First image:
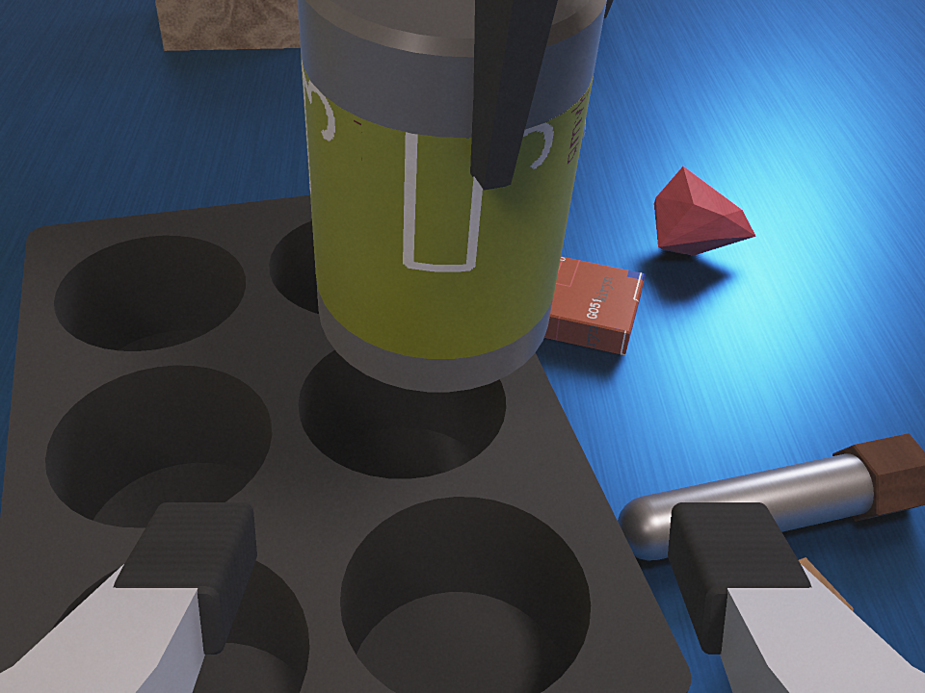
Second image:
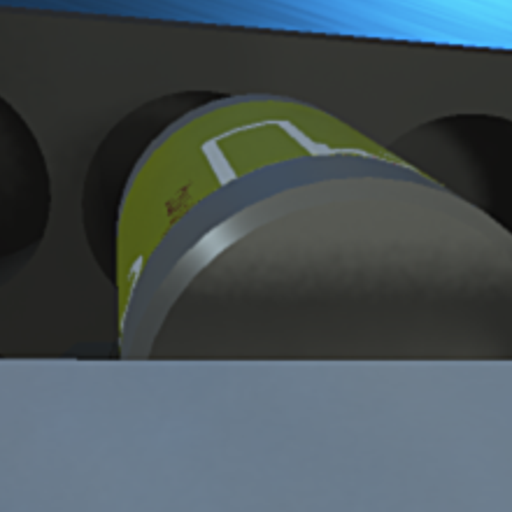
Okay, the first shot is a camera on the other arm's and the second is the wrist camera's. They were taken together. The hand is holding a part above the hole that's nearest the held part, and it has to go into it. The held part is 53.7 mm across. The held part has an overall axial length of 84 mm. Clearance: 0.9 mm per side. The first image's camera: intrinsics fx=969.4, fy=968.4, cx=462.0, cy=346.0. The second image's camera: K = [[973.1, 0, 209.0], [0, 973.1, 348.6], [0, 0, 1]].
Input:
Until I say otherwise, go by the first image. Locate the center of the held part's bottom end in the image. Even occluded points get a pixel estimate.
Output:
(434, 310)
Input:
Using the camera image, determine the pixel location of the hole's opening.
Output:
(402, 399)
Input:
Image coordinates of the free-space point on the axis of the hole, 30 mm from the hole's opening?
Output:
(402, 313)
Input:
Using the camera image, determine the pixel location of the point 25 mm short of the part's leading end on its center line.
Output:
(438, 228)
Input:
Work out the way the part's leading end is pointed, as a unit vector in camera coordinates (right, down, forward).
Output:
[-0.06, 0.68, 0.73]
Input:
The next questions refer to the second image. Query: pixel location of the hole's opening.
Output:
(198, 211)
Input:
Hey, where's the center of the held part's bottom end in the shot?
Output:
(253, 232)
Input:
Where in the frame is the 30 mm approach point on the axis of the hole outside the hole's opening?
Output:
(197, 242)
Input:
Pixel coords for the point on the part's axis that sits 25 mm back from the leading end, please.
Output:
(272, 267)
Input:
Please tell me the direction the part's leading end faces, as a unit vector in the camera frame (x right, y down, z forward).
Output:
[-0.09, -0.36, 0.93]
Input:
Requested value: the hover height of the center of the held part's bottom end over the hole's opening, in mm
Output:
39
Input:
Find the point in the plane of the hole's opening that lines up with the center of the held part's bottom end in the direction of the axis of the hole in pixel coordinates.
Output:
(246, 192)
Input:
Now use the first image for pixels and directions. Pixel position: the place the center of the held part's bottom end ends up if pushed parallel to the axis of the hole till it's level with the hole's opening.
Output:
(431, 424)
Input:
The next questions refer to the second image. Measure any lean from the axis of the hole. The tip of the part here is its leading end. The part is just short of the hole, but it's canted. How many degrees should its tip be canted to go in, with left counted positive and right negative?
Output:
-5.5°
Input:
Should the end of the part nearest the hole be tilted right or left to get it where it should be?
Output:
right
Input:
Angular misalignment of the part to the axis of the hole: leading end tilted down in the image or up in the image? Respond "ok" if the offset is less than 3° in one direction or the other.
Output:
ok
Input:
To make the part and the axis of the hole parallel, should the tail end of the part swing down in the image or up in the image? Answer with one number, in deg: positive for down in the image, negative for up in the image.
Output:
-0.6
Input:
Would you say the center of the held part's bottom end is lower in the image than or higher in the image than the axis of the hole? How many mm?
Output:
4 mm higher
